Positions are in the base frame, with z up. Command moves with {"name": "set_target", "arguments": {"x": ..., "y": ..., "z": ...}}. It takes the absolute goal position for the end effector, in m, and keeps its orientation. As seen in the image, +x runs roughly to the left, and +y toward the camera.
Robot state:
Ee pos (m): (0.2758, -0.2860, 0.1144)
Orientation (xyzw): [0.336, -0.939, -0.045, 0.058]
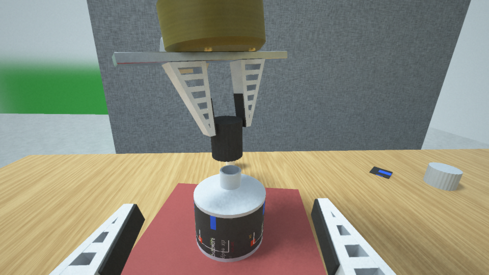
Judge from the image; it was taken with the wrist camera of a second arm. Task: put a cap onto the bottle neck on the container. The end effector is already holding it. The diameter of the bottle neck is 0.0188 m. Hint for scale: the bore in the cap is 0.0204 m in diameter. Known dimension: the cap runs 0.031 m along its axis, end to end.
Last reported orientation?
[0.336, -0.939, -0.045, 0.058]
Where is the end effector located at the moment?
(0.2758, -0.2860, 0.1144)
